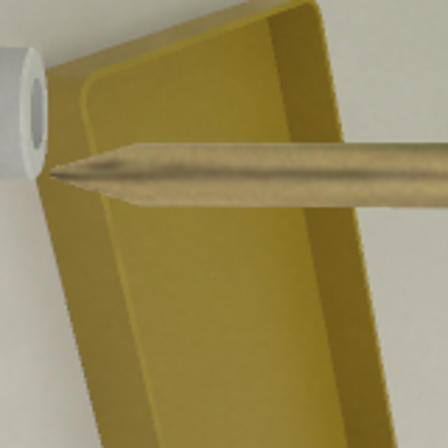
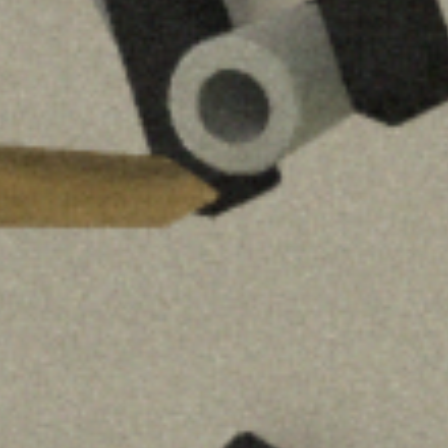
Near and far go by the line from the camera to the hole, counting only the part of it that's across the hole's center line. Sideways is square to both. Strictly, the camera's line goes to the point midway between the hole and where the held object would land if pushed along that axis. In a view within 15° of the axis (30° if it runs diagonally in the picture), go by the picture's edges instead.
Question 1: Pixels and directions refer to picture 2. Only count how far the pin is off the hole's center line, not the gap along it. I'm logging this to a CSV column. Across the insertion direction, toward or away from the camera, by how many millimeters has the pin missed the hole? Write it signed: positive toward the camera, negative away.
-6
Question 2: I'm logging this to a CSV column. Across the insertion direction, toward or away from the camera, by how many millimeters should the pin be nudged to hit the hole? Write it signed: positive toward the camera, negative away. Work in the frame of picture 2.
6
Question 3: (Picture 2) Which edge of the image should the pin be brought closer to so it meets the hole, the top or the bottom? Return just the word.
top
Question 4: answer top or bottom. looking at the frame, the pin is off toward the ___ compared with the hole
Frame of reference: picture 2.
bottom
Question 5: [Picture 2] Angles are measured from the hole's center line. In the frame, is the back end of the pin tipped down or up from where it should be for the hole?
up
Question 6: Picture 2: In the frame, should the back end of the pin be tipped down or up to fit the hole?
down
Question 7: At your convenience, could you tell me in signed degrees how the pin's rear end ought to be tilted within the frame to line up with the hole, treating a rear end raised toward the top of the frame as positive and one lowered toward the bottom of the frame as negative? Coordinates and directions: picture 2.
-17°
